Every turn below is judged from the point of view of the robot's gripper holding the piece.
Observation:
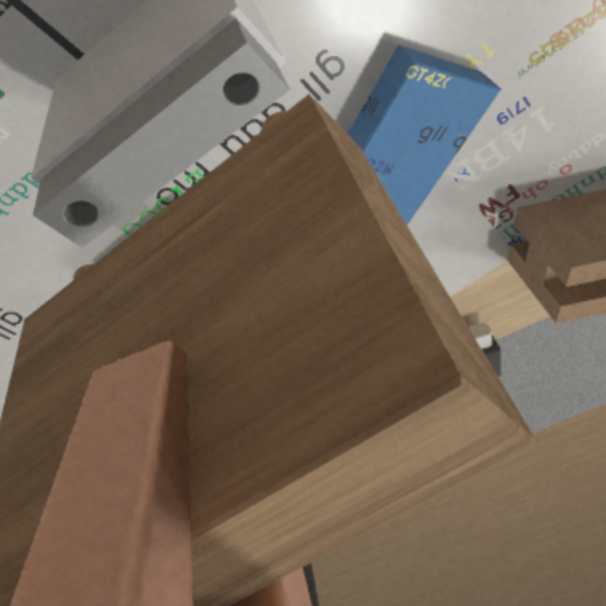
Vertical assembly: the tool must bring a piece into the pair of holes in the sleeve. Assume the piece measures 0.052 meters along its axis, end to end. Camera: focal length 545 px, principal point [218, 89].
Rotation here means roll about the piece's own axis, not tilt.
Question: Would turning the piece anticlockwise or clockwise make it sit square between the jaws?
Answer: Clockwise
